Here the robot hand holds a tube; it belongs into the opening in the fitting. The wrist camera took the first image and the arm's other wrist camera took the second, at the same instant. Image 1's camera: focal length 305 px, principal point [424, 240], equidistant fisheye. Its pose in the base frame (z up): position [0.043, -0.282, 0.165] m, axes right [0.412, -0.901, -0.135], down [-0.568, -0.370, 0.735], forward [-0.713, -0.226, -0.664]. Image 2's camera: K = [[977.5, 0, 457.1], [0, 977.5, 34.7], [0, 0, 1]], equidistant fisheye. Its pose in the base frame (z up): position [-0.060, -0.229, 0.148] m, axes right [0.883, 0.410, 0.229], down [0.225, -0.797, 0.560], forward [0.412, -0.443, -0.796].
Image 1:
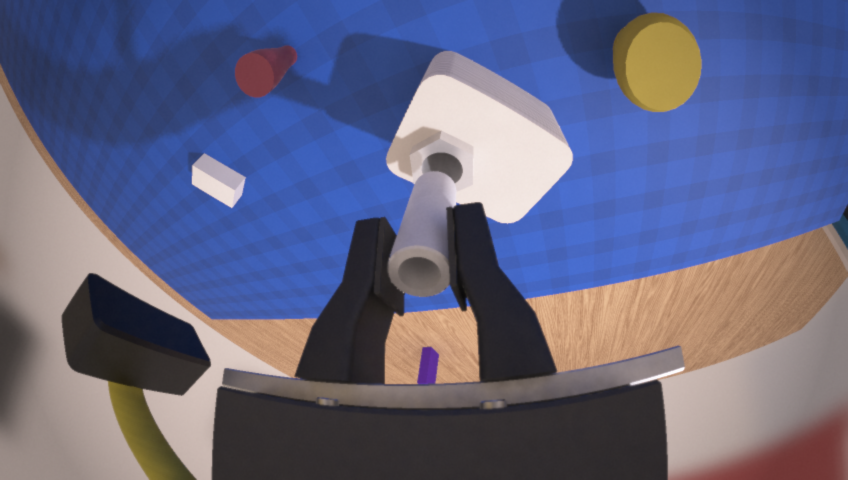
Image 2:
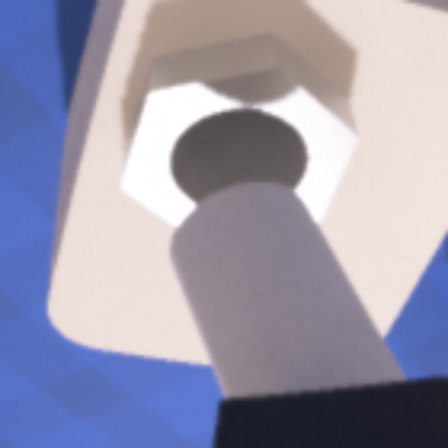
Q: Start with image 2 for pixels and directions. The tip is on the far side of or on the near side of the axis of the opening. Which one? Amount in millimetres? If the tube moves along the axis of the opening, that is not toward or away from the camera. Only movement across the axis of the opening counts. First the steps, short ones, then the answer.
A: Image 2: tip at [241, 239], opening at [239, 163]
Image 1: tip at [434, 191], opening at [442, 170]
Let g be the gap along the axis, d the offset away from image 2's camera, and s the offset to the right in image 2
s ≈ -0.5 mm
In image 2 it looks 8.8 mm out along the axis: 0.66 g + 0.75 d = 8.8
In image 1 it looks -1.5 mm across the axis (right is positive): 1.0 d - 0.02 s = -1.5
Solving: g = 15.0 mm, d = -1.5 mm
Answer: 1.5 mm to the near side
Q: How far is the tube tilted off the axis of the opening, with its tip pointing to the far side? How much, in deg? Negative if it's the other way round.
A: 0
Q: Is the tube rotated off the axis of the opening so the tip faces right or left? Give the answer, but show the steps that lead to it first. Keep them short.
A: Tip at [241, 239]
20 mm back along its center line: [304, 369]
If it were straight, that would be at [256, 378]
The difference has a component of 48.8 px right
At about 9.75 px/mm, that's 48.8 / 9.75 = 5.0 mm
Its rear end leans asin(5.0 / 20) = 14° that way, so its tip points left
Answer: Left
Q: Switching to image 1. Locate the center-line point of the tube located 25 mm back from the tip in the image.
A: [429, 221]
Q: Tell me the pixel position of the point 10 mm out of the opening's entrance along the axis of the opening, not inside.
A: [439, 183]
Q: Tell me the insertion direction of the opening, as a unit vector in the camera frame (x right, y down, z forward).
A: [0.14, -0.74, 0.66]
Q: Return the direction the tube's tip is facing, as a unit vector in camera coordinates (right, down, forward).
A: [0.11, -0.55, 0.83]
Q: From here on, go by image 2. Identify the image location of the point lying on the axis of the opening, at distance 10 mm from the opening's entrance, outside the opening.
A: [244, 218]
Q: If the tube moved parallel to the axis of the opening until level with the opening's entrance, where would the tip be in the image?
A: [234, 154]
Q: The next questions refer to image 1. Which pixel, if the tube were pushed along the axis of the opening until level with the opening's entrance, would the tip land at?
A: [438, 170]
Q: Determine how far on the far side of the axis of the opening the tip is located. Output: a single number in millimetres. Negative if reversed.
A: +0.6
